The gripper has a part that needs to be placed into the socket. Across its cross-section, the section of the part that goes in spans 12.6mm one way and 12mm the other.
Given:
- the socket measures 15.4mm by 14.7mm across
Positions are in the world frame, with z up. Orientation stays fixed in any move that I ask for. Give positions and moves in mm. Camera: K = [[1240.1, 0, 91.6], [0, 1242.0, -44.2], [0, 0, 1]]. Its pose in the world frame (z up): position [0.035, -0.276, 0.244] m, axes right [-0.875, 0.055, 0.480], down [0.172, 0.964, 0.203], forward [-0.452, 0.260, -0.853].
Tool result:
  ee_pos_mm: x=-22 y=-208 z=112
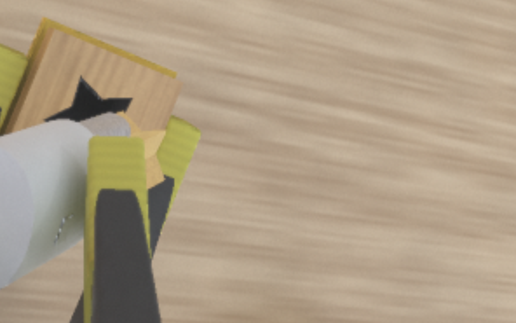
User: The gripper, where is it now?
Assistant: x=-22 y=-208 z=112
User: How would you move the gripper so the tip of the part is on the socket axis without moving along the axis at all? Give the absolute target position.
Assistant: x=-18 y=-211 z=110
